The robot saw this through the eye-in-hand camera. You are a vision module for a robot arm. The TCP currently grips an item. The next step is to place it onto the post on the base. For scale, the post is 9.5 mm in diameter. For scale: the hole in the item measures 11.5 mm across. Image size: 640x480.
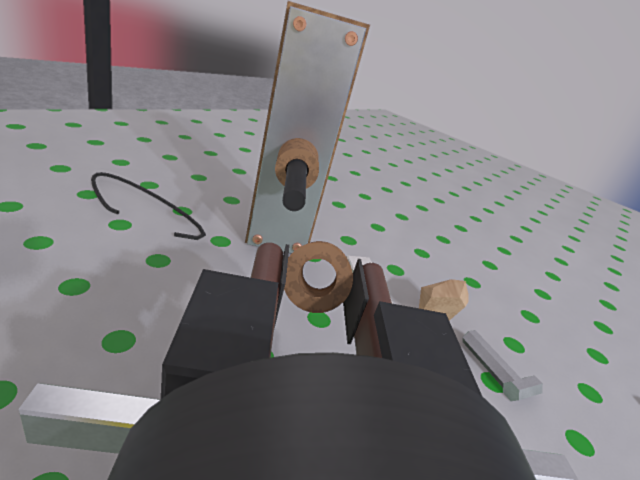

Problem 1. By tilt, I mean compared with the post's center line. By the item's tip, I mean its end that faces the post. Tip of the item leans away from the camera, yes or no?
Yes
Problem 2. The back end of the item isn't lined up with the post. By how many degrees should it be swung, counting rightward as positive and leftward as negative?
+4°
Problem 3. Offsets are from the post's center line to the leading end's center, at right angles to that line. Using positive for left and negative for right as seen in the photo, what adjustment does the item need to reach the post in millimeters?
+10 mm
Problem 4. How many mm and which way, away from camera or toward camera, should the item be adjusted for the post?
11 mm toward the camera.
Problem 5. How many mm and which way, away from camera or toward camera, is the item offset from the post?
11 mm away from the camera.
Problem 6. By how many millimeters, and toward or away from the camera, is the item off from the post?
11 mm away from the camera.
